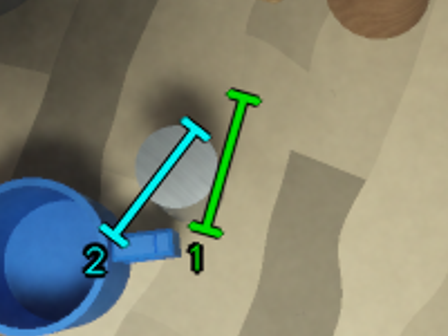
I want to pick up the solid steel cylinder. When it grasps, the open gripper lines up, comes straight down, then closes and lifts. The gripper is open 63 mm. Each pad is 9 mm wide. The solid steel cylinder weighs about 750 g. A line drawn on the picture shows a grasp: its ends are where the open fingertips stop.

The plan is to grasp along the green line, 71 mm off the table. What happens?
A finger catches its edge, and pushes it aside.
